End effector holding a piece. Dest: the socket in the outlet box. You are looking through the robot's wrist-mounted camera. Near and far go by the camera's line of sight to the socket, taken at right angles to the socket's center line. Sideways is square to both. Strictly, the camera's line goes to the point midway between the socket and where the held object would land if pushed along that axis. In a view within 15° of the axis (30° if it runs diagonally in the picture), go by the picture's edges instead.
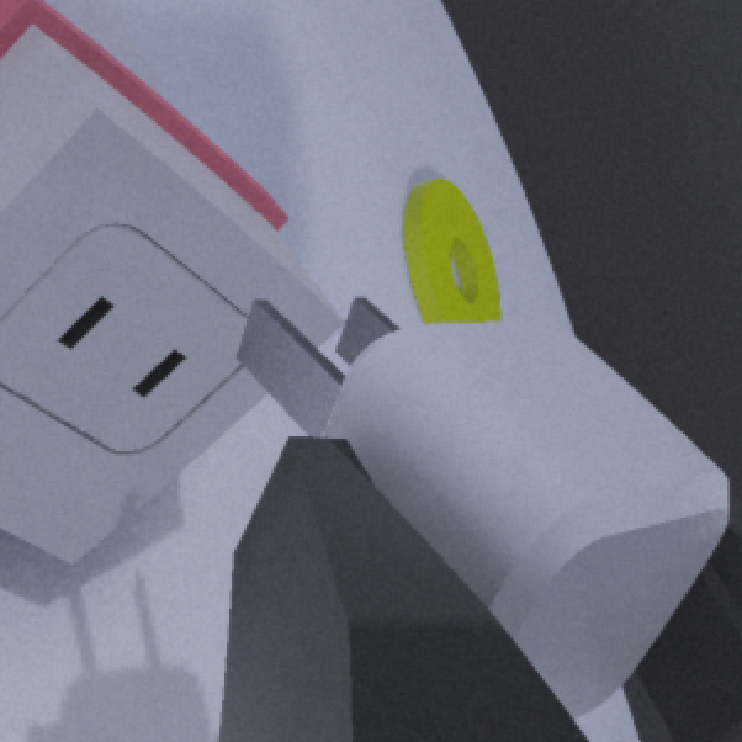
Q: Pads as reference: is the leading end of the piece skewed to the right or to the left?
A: left

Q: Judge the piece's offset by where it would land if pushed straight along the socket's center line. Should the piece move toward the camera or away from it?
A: away
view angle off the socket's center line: 42.6°
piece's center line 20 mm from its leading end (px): [426, 451]
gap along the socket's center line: 16.2 mm

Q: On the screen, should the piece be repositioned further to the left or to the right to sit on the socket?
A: It should be repositioned further to the left.

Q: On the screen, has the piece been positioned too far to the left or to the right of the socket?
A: It has been positioned too far to the right.

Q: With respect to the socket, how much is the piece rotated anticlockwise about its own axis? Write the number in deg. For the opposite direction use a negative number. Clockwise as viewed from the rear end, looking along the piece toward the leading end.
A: 31.6

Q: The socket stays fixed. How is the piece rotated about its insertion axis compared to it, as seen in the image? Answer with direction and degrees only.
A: counterclockwise 31.6 degrees
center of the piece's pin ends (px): [300, 324]
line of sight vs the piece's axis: 49.8°
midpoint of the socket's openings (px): [123, 349]

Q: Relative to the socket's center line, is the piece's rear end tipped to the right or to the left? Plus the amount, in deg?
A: 9.4° right

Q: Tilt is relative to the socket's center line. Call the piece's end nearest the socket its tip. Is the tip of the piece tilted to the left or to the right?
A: The tip is tilted to the left.

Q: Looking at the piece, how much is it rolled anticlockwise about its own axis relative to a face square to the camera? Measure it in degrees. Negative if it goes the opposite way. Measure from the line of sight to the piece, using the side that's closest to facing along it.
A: 33.5
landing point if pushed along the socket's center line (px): [235, 234]
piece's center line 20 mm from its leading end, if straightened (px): [394, 467]
